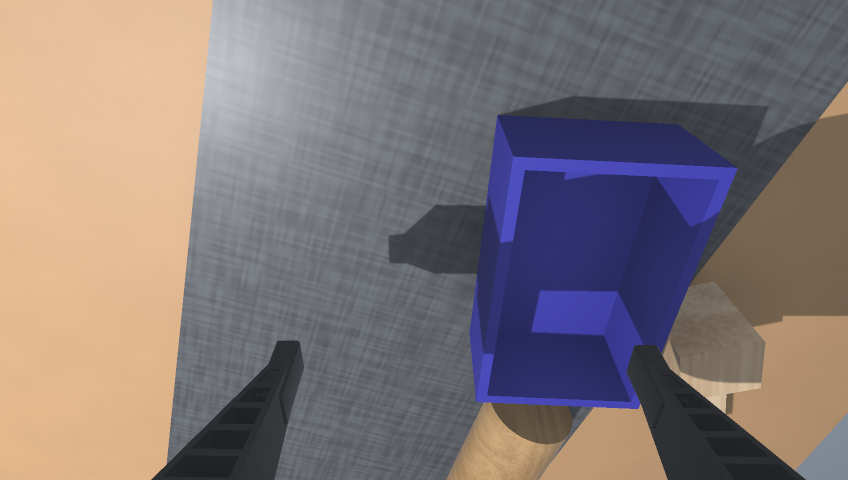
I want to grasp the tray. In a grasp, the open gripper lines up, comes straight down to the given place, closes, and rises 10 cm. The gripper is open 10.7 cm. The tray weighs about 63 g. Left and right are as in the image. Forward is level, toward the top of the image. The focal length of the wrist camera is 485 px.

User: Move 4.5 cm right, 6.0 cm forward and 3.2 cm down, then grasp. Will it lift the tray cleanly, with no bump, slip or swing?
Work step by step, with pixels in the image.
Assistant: Open fingertips: (441, 146) and (777, 149)
Their height above the table: 2.6 cm
Way in: clear.
The fingers overlap it by 1.5 cm from their tips.
Width at the pads: 6.5 cm
Once gripped, the pads press on it head-on.
Weight: about 63 g
Center of mass: (568, 263), 5.0 cm horizontally from the middle of where it's gripped
The pads can hold that.
Answer: Yes

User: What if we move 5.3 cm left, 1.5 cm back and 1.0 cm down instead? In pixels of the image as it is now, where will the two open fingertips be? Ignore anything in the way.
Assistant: (168, 364) and (463, 367)

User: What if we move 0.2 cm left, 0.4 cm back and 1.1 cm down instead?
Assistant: (306, 339) and (610, 343)

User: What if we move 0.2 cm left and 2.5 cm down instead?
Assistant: (314, 305) and (601, 308)

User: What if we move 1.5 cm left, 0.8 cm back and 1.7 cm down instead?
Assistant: (274, 337) and (566, 341)
